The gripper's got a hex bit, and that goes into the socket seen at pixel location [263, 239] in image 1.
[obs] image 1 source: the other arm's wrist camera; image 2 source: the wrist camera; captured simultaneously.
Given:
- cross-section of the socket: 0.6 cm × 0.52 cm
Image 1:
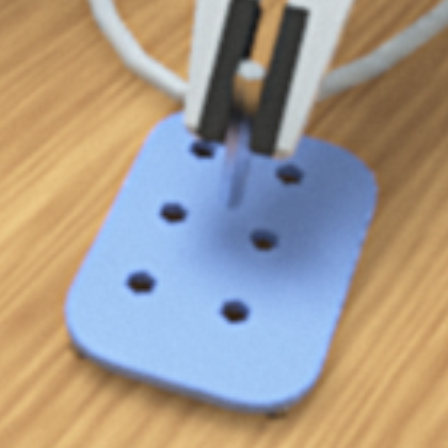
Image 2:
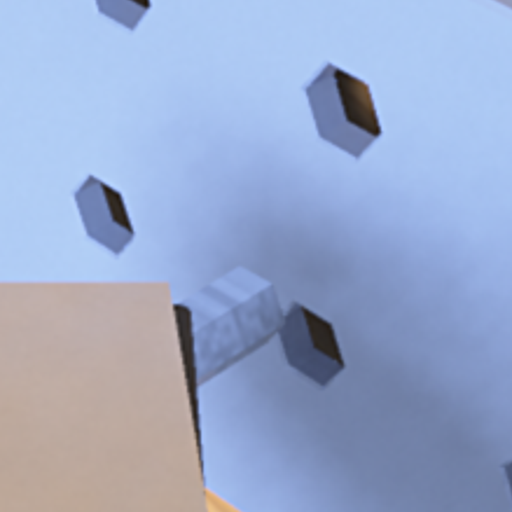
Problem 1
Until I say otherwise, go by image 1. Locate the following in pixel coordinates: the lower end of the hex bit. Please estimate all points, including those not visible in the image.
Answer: (230, 200)
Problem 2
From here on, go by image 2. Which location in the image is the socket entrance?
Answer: (307, 346)
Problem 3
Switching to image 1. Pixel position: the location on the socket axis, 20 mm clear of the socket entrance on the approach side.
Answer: (278, 165)
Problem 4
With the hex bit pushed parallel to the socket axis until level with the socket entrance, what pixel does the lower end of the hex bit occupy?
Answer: (226, 224)
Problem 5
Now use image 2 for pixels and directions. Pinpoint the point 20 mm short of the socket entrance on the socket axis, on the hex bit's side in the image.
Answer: (89, 487)
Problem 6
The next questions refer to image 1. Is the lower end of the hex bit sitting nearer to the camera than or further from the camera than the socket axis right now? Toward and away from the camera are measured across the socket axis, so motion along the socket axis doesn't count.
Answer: further
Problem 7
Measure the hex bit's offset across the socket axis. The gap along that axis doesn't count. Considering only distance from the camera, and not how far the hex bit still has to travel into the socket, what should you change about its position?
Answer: Move it closer to the camera
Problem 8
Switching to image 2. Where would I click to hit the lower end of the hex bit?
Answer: (257, 302)
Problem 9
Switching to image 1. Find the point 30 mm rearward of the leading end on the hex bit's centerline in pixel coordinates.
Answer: (249, 81)
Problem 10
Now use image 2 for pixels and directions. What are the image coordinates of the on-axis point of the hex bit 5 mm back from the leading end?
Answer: (201, 337)
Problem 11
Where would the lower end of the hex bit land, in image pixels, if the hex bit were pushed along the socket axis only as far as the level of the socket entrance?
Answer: (331, 256)
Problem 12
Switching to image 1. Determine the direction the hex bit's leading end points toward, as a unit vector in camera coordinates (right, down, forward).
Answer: [-0.04, 0.63, 0.77]
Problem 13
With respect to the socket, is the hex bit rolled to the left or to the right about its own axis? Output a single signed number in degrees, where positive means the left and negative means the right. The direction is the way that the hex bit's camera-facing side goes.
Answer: -3
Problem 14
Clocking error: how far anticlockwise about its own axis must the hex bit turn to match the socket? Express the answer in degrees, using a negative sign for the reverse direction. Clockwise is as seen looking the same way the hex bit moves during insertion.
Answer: -3
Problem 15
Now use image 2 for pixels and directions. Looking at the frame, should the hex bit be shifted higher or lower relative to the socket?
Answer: Lower
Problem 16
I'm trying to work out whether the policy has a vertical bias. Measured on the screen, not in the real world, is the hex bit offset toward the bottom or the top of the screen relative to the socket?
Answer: Top
